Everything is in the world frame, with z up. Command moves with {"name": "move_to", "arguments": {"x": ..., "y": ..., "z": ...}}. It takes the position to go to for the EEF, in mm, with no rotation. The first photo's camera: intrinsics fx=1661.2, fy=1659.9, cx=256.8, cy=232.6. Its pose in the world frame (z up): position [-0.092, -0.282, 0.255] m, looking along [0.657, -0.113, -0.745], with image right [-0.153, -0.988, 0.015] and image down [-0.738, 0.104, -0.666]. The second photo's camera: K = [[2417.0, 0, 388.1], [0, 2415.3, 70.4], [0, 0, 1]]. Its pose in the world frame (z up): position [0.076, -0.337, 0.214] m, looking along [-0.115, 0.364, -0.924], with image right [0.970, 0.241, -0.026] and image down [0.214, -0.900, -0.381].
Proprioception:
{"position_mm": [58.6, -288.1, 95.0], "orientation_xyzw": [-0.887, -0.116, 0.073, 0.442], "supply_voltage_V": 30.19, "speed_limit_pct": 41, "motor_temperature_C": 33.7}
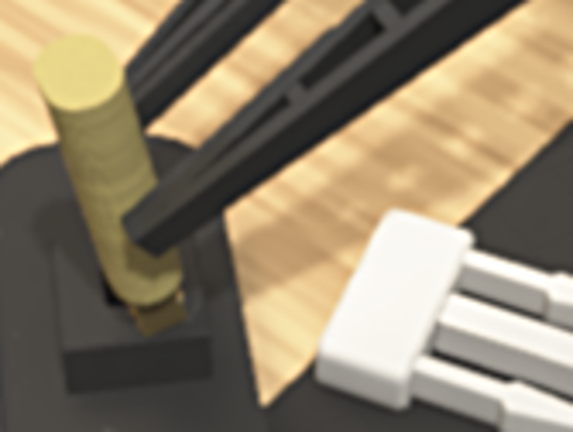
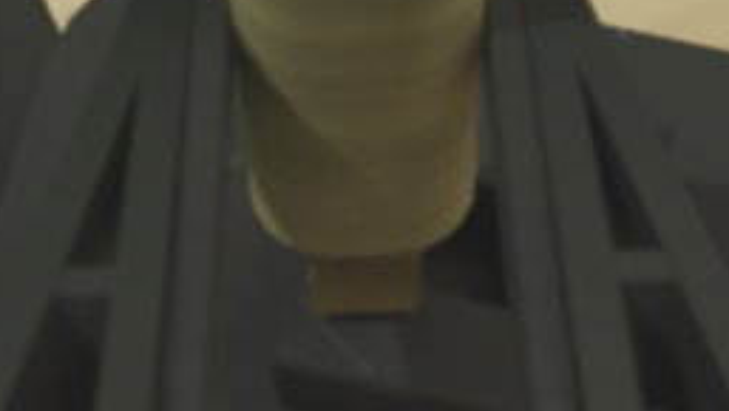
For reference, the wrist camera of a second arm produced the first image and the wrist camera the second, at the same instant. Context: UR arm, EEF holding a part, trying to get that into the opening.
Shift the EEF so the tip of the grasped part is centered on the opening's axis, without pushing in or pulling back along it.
{"name": "move_to", "arguments": {"x": 65.1, "y": -284.6, "z": 95.0}}
